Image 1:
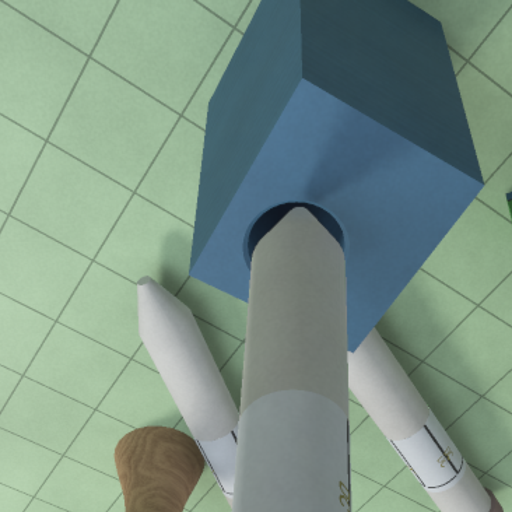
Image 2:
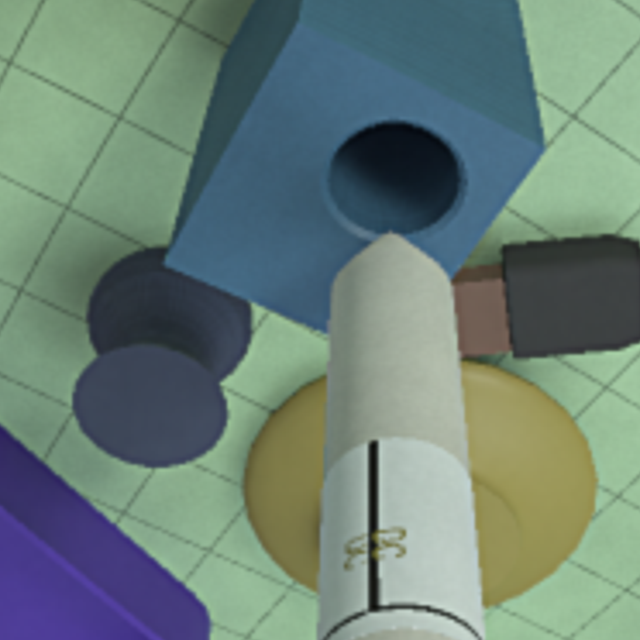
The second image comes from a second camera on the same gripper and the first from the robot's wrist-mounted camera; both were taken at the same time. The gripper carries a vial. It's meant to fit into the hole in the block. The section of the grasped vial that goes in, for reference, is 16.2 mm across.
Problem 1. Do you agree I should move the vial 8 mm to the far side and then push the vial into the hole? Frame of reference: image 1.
Not yet. Swing the vial's tail end 3° to the near side, pivoting on its tip. Then make that move, and push it straight in.
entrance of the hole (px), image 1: (296, 249)
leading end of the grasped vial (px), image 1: (299, 216)
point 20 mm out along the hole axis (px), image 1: (297, 312)
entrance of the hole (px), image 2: (393, 183)
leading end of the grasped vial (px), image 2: (390, 245)
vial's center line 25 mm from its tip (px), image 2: (393, 343)
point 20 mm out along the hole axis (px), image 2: (392, 260)
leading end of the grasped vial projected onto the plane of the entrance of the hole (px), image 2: (390, 234)
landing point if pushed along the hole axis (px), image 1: (299, 208)
